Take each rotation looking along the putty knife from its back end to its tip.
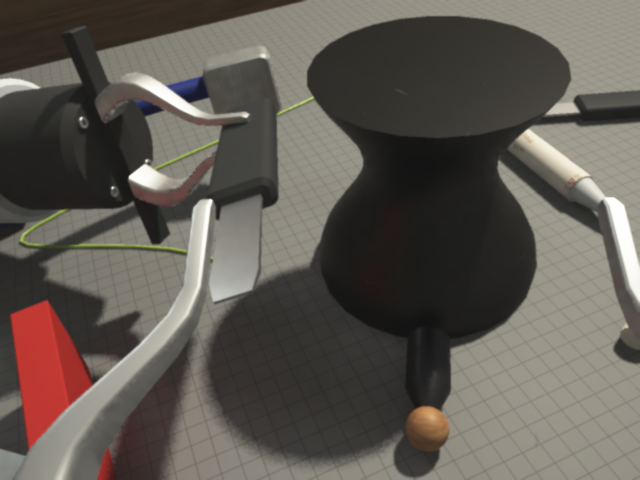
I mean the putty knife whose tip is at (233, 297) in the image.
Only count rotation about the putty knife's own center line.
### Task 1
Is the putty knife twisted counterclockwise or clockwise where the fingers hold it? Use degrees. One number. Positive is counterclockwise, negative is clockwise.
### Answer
-6
